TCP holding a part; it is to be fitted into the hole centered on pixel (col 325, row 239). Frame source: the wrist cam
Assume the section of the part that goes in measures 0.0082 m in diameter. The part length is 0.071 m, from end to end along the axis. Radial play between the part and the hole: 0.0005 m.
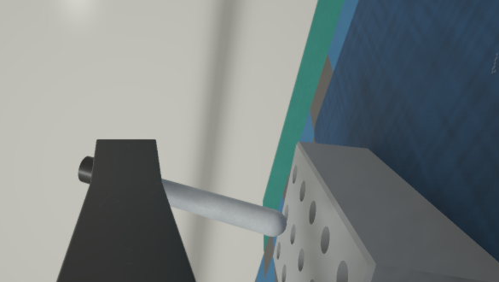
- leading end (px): (286, 226)
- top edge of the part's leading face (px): (287, 220)
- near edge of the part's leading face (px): (286, 226)
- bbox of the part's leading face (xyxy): [284, 220, 287, 233]
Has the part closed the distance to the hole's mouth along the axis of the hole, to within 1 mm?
no
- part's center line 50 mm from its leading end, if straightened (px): (123, 203)
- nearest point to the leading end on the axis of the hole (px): (274, 232)
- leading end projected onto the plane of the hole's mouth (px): (345, 235)
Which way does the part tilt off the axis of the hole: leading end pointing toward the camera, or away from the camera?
toward
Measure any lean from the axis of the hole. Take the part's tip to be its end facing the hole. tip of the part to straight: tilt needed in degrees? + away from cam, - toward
+11°
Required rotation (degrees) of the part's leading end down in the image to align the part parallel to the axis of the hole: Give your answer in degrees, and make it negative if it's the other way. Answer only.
-9
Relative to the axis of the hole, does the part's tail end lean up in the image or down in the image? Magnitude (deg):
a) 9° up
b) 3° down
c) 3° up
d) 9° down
a
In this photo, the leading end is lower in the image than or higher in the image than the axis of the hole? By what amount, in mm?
higher, 2.2 mm
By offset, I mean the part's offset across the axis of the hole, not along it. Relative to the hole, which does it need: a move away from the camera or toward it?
away
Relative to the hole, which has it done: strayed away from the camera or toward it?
toward
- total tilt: 14°
